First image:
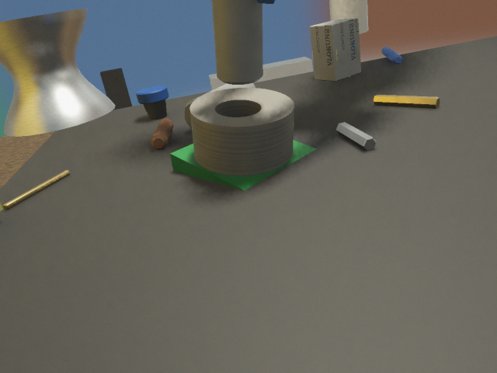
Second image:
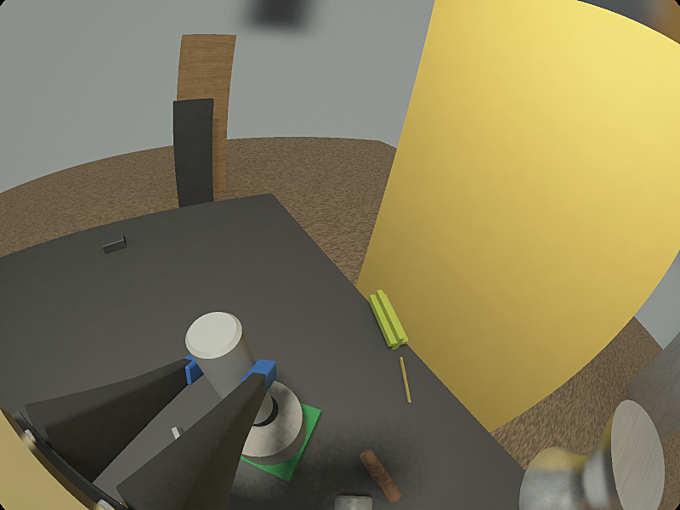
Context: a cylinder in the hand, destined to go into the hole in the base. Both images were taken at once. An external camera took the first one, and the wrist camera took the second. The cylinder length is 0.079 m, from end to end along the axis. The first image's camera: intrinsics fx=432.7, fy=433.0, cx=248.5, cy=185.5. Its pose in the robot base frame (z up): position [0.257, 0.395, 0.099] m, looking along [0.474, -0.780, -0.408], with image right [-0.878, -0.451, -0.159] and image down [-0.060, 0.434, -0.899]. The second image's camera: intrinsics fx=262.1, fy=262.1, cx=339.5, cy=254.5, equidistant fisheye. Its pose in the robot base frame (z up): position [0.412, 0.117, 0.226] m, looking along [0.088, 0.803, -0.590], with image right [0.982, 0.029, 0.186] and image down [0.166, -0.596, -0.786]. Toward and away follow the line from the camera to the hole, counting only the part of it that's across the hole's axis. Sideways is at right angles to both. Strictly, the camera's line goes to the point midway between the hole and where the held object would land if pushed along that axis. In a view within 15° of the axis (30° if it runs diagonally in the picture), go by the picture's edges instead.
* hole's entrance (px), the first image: (238, 108)
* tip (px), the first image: (240, 78)
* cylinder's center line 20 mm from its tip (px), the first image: (238, 43)
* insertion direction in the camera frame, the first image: [0.03, 0.85, 0.53]
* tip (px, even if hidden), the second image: (253, 407)
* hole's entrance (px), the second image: (259, 409)
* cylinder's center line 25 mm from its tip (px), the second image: (242, 389)
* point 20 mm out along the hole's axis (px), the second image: (252, 397)
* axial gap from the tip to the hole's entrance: 16.3 mm
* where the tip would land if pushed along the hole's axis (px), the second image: (259, 416)
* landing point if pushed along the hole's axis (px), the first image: (241, 104)
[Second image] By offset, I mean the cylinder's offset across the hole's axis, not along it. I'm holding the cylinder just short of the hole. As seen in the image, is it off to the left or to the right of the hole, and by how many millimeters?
To the left, 2.8 mm
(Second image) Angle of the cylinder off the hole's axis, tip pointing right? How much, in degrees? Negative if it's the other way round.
0
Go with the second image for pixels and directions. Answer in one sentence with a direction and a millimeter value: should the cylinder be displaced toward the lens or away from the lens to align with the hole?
It should be displaced 4.7 mm away from the lens.
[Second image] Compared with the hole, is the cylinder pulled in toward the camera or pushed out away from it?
Pulled in
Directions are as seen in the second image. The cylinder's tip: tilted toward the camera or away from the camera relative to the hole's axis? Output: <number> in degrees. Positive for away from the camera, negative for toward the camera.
0
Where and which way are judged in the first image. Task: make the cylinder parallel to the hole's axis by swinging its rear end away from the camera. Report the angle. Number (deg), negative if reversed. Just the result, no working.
0
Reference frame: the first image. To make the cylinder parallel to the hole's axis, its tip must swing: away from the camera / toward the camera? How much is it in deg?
0°
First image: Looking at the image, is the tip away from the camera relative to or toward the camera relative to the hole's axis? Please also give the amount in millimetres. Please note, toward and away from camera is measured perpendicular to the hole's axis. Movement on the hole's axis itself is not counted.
5.2 mm away
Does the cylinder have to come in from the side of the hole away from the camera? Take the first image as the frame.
Yes
